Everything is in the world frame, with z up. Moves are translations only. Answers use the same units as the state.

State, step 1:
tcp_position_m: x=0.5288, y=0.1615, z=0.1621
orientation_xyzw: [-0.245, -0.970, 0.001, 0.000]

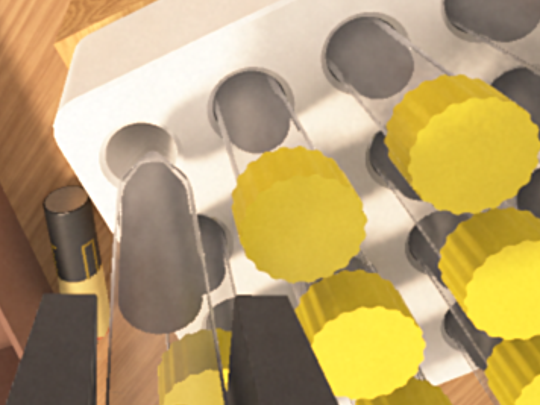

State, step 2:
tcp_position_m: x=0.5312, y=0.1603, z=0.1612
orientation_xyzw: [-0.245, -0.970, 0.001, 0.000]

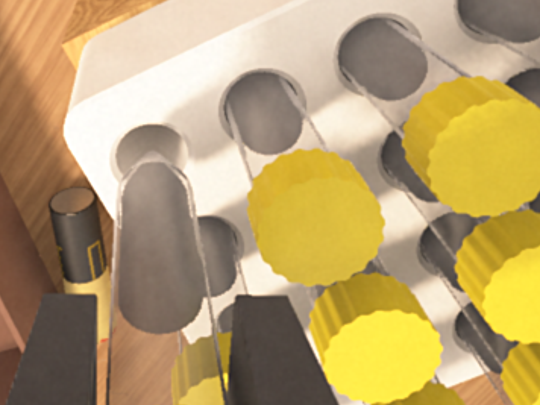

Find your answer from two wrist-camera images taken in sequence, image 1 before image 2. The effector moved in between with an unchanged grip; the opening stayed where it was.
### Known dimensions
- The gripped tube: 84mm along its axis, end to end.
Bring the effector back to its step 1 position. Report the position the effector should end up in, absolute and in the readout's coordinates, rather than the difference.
x=0.5288, y=0.1615, z=0.1621

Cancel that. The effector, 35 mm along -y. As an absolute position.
x=0.5312, y=0.1253, z=0.1612
